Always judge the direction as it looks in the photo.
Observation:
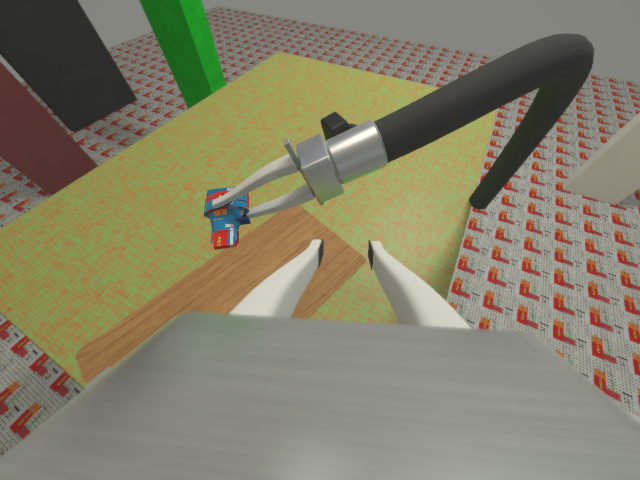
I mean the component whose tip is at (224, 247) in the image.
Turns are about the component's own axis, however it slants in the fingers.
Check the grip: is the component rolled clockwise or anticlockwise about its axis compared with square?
Clockwise
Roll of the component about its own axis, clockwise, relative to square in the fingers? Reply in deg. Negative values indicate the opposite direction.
+21
